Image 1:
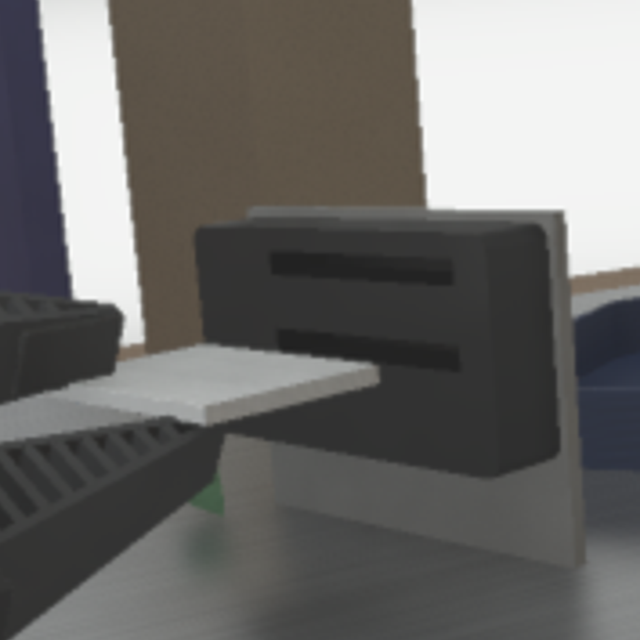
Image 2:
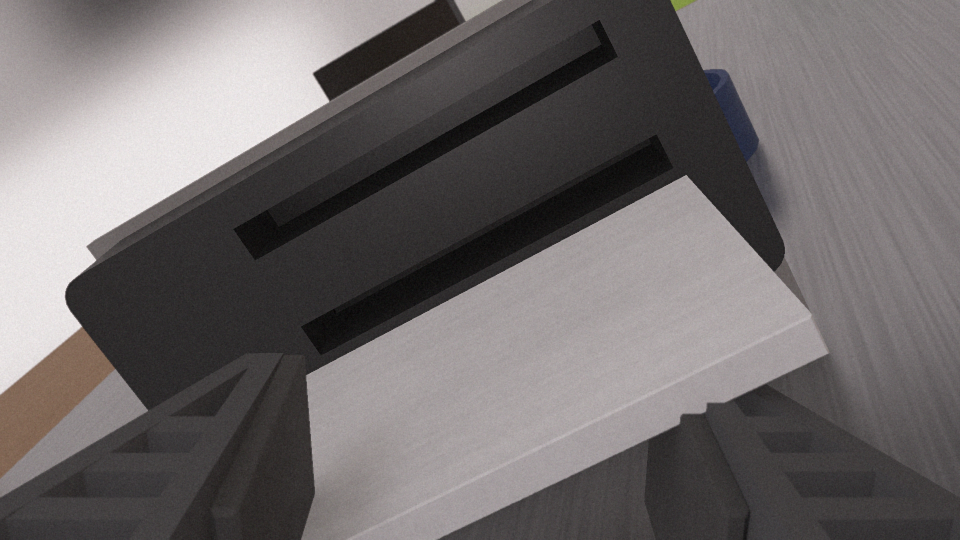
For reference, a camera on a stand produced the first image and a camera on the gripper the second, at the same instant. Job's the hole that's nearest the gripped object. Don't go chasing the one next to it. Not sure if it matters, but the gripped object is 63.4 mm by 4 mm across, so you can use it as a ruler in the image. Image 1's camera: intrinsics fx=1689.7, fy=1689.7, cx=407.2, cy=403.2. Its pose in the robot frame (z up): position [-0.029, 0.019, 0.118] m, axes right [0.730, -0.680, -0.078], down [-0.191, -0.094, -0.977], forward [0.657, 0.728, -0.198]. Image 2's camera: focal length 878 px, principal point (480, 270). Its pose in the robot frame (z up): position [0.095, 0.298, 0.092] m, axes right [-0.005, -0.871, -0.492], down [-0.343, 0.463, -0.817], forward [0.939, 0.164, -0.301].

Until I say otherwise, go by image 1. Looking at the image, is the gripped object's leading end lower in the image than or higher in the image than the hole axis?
higher

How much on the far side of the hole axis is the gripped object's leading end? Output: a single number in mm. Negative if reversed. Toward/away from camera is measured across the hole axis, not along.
0

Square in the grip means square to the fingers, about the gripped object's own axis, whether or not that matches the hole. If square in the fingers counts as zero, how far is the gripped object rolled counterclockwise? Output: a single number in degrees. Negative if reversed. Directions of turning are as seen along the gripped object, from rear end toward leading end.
29

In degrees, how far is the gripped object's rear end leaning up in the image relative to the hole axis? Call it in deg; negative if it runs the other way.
0

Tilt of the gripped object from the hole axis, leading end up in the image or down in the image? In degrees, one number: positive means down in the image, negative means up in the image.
0
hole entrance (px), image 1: (363, 349)
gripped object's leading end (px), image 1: (287, 362)
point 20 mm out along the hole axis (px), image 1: (298, 363)
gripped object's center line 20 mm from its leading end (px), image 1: (216, 378)
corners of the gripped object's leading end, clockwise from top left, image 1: (204, 344), (378, 364), (379, 383), (206, 360)
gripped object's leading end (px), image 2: (480, 298)
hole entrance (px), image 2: (481, 249)
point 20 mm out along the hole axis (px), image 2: (482, 295)
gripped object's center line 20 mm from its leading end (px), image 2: (480, 364)
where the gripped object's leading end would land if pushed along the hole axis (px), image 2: (479, 244)
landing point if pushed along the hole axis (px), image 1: (363, 345)
